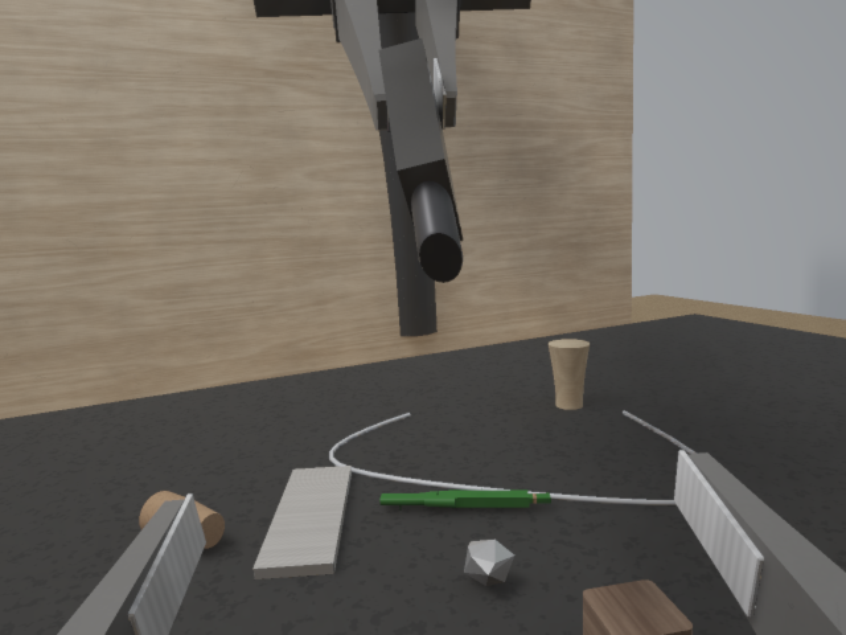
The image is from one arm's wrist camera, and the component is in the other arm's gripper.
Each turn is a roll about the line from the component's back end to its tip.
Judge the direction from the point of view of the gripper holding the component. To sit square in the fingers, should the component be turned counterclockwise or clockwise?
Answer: Counterclockwise
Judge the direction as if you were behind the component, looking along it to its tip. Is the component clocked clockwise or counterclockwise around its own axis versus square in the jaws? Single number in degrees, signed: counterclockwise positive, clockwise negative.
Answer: -13
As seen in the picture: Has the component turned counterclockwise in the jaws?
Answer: Yes
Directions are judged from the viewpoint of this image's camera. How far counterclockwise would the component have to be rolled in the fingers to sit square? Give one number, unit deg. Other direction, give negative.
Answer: -13
